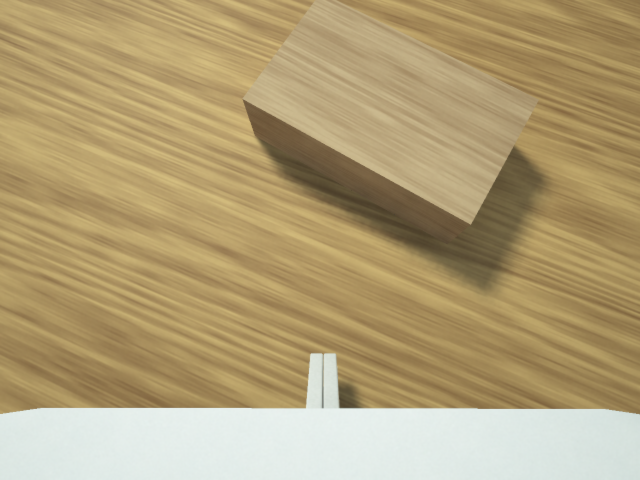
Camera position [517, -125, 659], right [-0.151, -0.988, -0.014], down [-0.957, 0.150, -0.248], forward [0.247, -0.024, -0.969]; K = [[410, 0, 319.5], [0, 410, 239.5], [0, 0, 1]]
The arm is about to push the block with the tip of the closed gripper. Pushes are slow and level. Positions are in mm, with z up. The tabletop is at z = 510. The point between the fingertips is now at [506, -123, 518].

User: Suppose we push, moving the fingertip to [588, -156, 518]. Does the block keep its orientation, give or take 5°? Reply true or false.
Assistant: true

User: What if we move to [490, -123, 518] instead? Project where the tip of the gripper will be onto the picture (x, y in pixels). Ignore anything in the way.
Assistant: [333, 434]
